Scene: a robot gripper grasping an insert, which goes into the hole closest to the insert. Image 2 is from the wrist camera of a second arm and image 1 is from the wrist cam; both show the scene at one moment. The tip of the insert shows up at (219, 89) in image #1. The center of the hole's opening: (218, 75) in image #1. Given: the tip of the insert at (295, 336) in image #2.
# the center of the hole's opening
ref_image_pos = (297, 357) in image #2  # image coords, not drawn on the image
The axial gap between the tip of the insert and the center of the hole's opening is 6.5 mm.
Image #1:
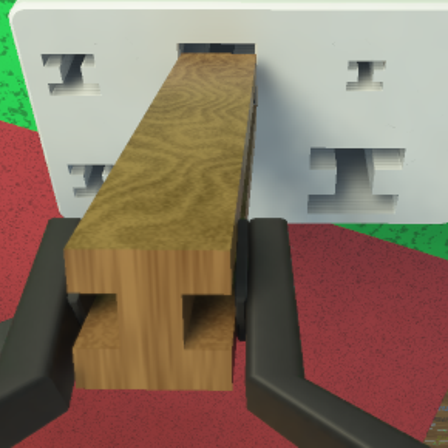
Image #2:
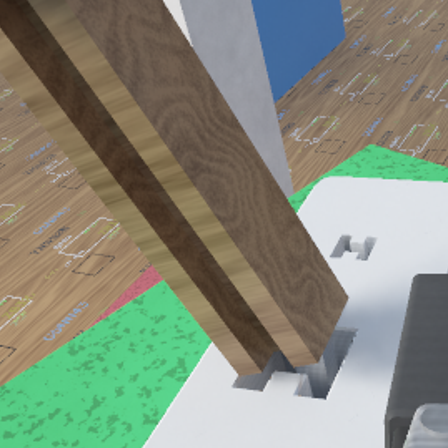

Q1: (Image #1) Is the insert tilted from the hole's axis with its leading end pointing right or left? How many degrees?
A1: right, 3°
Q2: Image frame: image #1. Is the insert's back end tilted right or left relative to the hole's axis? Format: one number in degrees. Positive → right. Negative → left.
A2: -3
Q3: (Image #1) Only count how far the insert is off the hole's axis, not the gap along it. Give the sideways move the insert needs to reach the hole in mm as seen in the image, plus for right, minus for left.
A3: -0.8 mm
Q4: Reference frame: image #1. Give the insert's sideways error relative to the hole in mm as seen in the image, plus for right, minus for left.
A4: +0.8 mm
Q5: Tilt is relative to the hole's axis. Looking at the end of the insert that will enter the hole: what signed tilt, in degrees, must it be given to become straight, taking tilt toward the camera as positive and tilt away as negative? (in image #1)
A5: 20°
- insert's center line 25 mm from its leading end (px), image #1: (211, 116)
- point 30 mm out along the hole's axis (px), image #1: (211, 138)
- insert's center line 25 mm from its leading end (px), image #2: (240, 257)
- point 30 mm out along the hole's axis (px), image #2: (272, 261)
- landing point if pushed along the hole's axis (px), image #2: (300, 355)
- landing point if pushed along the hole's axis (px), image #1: (220, 77)
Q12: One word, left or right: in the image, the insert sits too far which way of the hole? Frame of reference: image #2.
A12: right
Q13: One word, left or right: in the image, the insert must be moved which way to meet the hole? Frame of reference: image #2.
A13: left
